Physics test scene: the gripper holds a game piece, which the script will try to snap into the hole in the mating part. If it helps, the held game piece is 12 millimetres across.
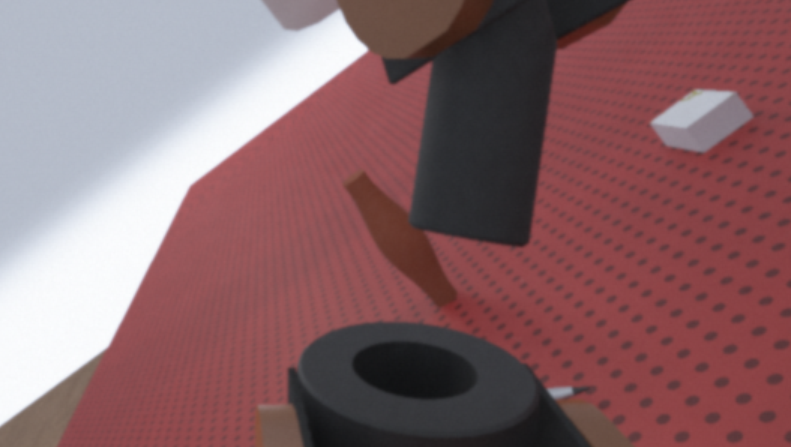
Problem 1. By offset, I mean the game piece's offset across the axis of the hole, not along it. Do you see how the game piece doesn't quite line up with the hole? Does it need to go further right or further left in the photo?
It needs to go further left.

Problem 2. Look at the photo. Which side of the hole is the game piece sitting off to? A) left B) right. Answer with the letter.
B

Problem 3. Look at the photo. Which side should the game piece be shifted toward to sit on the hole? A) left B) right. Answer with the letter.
A

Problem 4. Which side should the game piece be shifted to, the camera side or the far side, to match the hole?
The far side, 0.6 mm.

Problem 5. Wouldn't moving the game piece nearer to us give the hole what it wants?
No

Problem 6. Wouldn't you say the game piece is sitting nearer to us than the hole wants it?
Yes

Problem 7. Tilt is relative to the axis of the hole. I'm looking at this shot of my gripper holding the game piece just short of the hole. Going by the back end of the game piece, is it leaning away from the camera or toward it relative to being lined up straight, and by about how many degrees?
Away from the camera, 14.1°

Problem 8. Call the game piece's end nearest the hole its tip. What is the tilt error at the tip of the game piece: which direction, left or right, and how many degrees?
Left, 6.4°

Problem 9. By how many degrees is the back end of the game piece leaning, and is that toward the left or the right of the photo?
6.4°, toward the right.
